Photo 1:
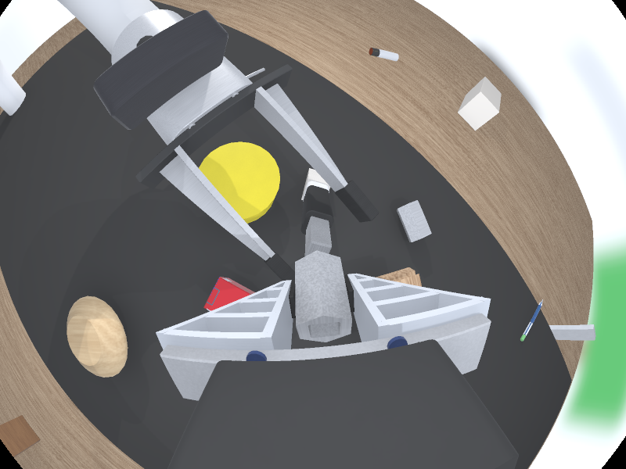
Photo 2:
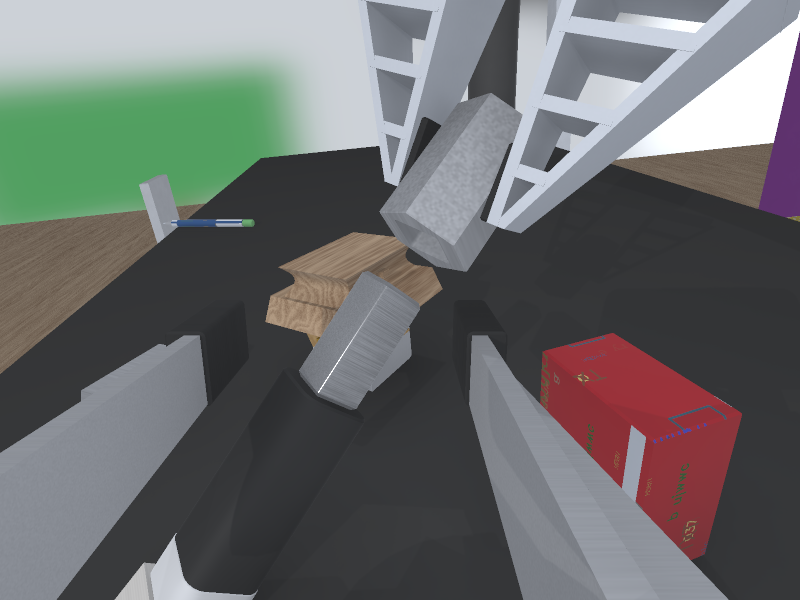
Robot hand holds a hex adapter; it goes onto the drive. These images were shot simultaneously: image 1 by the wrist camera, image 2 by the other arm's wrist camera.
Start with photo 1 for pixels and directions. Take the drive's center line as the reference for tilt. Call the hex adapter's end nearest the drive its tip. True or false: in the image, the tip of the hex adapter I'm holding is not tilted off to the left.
False
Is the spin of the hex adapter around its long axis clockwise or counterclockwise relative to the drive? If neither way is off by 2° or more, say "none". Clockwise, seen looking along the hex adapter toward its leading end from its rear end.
counterclockwise
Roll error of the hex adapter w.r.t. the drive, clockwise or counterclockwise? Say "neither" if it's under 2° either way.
counterclockwise
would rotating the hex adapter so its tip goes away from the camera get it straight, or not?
yes
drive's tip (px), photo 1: (318, 252)
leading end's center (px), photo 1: (318, 267)
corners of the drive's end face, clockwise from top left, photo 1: (311, 243), (330, 247), (324, 262), (306, 257)
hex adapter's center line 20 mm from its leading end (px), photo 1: (321, 299)
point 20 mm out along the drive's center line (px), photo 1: (319, 276)
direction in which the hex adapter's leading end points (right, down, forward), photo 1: [-0.06, -0.62, 0.78]
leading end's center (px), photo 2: (422, 242)
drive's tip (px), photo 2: (393, 287)
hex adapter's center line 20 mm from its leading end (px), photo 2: (465, 180)
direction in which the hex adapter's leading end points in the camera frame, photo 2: [-0.56, 0.81, -0.16]
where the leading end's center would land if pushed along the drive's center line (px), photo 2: (393, 287)
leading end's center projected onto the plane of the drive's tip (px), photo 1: (317, 252)
